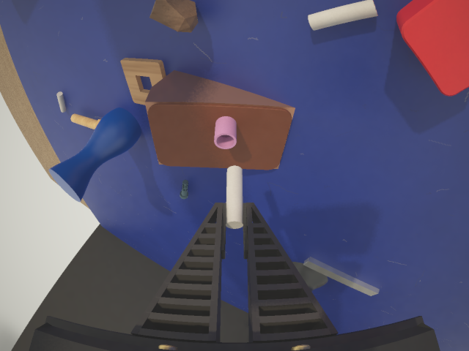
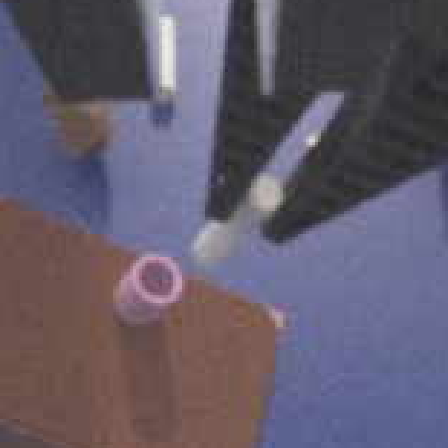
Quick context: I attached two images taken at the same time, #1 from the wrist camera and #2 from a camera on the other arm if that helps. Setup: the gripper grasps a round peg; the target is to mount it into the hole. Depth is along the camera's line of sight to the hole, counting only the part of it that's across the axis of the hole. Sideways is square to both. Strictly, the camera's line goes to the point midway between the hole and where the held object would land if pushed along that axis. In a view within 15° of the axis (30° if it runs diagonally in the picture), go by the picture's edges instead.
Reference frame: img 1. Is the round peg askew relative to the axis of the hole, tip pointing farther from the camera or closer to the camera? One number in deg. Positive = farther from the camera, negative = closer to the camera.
-2
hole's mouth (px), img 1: [225, 141]
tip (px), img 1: [234, 170]
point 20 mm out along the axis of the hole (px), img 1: [224, 169]
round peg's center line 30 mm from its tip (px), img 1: [234, 224]
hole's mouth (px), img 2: [157, 279]
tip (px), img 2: [208, 252]
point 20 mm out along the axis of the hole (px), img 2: [187, 243]
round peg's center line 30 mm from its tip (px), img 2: [264, 192]
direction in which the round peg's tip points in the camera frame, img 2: [-0.41, 0.44, 0.80]
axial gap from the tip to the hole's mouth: 20.3 mm
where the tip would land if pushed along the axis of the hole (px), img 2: [176, 288]
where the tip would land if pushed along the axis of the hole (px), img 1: [234, 142]
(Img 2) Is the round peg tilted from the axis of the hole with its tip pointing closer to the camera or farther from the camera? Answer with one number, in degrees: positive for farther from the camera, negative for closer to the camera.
1
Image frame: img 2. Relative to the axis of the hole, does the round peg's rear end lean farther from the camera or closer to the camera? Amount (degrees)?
closer, 1°
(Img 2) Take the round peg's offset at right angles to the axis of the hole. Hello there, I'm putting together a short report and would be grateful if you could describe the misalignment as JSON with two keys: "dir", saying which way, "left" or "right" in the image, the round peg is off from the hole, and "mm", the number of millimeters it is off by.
{"dir": "right", "mm": 5.0}
